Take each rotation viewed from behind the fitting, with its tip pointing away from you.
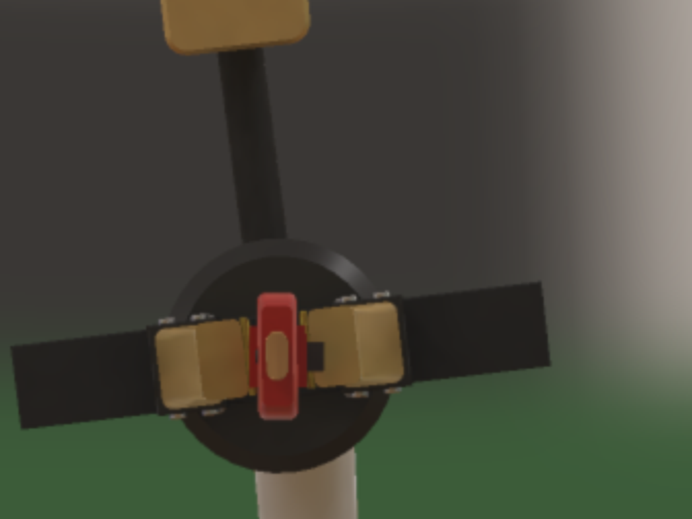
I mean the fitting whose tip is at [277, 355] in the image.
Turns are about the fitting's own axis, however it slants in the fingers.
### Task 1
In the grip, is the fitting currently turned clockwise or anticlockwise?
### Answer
Anticlockwise
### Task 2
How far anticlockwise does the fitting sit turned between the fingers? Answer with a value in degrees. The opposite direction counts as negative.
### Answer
6
